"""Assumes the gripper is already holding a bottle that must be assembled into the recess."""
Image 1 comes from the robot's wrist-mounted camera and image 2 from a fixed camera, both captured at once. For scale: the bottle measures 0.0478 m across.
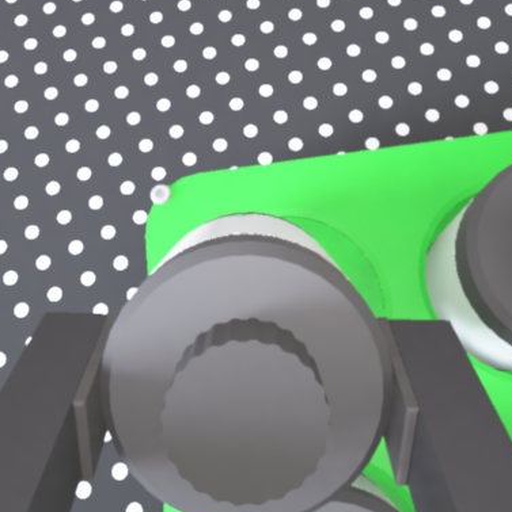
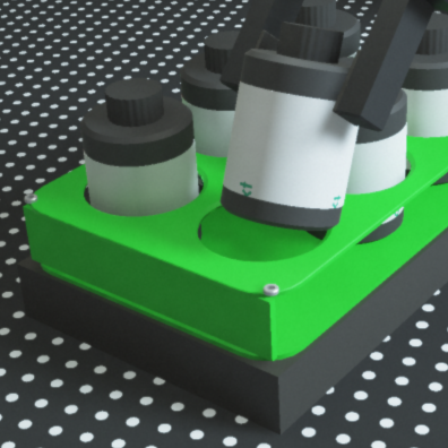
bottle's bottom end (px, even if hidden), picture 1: (248, 301)
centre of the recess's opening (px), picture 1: (287, 307)
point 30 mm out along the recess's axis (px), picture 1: (285, 289)
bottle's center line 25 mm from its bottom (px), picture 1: (247, 327)
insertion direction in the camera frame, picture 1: [0.06, 0.31, 0.95]
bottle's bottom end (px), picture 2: (278, 216)
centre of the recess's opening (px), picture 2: (262, 225)
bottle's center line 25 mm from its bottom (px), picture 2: (290, 153)
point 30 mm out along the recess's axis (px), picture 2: (259, 158)
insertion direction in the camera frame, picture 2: [0.06, 0.85, 0.52]
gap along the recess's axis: 8.2 mm
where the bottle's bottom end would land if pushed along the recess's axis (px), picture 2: (279, 233)
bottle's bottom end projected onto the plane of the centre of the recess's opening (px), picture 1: (250, 305)
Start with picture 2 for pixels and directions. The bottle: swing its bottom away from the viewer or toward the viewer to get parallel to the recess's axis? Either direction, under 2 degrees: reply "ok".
away
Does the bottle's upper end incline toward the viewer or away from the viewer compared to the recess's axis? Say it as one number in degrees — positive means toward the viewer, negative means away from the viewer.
-18
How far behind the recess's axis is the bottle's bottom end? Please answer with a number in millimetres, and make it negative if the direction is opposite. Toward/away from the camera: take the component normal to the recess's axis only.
-7.5
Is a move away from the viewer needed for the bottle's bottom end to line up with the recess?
yes
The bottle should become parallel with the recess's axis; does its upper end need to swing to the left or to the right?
left
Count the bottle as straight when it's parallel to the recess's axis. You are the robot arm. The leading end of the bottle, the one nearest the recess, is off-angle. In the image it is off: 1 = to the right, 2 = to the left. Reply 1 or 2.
2
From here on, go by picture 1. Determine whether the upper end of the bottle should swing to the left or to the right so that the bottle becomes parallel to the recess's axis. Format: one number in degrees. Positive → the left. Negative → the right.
+4
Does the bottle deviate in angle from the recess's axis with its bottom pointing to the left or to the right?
left
